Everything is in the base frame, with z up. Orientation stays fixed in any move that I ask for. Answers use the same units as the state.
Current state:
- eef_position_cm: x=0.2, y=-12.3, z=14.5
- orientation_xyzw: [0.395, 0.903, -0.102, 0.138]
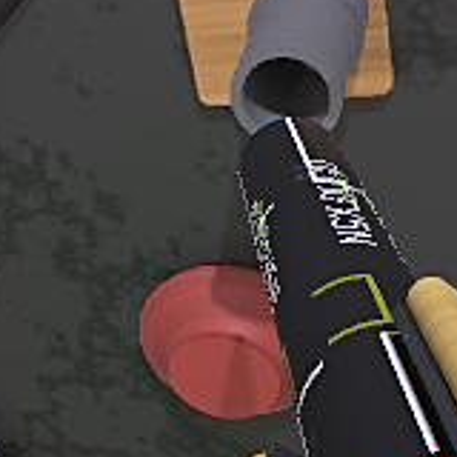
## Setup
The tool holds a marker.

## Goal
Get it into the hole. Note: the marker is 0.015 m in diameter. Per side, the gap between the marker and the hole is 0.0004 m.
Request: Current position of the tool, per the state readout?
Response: x=0.2, y=-12.3, z=14.5
